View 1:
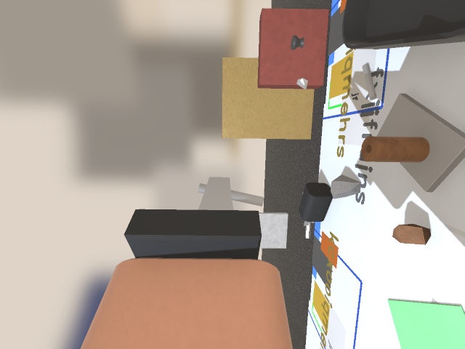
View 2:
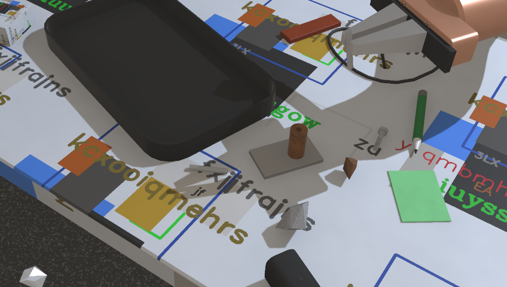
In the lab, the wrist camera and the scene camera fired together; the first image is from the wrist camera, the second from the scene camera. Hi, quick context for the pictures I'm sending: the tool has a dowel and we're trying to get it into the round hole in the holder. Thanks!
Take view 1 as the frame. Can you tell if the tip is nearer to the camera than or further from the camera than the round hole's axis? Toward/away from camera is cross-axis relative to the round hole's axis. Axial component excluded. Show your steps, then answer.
View 1: tip at (262, 201), round hole at (368, 149)
View 2: tip at (350, 67), round hole at (299, 129)
Let g be the gap along the axis, d the offset away from view 1's camera, and s the offset downward in view 1
s ≈ 31.4 mm
In view 1 it looks 46.7 mm out along the axis: 0.84 g + 0.53 d - 0.06 s = 46.7
In view 2 it looks 56.7 mm out along the axis: 0.72 g - 0.66 d - 0.19 s = 56.7
Solving: g = 69.7 mm, d = -18.9 mm
Final answer: Nearer
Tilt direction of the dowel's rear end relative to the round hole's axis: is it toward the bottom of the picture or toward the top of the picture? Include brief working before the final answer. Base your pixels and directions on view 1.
Tip at (262, 201)
30 mm back along its center line: (207, 189)
If it were straight, that would be at (206, 201)
The difference has a component of 11.4 px toward the top of the picture
At about 1.87 px/mm, that's 11.4 / 1.87 = 6.1 mm
Its rear end leans asin(6.1 / 30) = 12° that way, so its tip points toward the bottom of the picture
Final answer: Up
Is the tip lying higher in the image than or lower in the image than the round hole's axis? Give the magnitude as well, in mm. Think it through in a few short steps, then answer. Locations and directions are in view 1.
Tip at (262, 201), round hole at (368, 149)
Gap along the axis ≈ 69.3 mm
Pushed straight in, it lands at (390, 203)
Its miss has a component of 53.8 px toward the bottom of the picture
Scale that way ≈ 1.71 px/mm
Offset = 53.8 / 1.71 = 31.5 mm
Final answer: Lower, 31.5 mm
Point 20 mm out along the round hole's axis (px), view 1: (337, 148)
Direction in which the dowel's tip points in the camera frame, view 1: [0.98, 0.22, 0.02]
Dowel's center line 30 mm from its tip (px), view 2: (348, 36)
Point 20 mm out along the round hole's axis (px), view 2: (301, 113)
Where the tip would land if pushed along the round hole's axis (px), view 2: (338, 127)
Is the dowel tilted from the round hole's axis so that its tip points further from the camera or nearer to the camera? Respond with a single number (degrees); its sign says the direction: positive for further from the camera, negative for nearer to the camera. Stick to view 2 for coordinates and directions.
-4
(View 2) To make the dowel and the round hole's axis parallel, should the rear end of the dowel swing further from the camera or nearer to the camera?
Nearer
